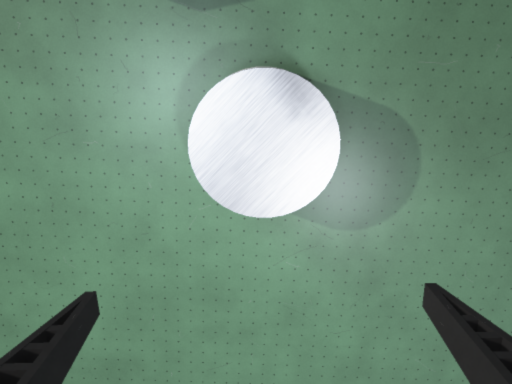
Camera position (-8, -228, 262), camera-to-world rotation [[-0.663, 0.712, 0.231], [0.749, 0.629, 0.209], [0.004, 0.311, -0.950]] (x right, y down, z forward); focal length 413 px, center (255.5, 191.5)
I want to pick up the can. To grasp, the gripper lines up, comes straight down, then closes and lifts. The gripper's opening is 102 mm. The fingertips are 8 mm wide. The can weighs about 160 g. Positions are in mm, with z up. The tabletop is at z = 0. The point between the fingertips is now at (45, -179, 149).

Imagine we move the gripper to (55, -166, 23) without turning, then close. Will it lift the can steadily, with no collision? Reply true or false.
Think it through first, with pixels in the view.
Open fingertips: (178, 209) and (344, 205)
Their height above the table: 23 mm
Way in: clear.
The fingers overlap it by 12 mm from their tips.
They only catch its edge, so the first finger pushes it aside.
Answer: false
